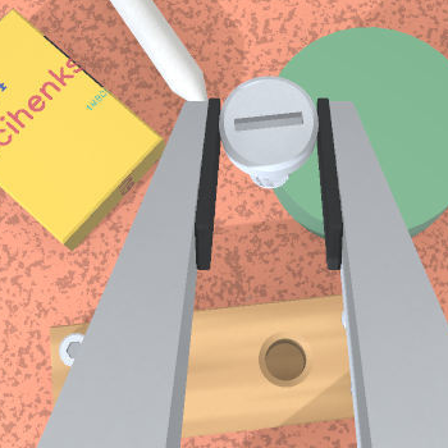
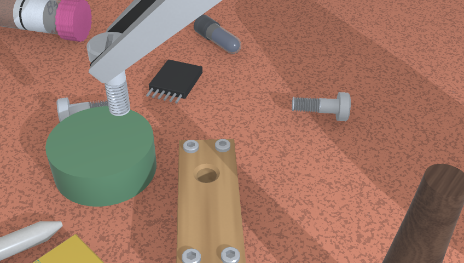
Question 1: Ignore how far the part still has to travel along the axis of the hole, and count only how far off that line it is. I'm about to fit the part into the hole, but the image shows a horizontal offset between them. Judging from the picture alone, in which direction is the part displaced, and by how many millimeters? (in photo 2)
Left, 31.9 mm.

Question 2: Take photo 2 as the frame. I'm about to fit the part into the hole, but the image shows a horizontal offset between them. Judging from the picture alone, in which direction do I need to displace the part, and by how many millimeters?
Right, 31.9 mm.
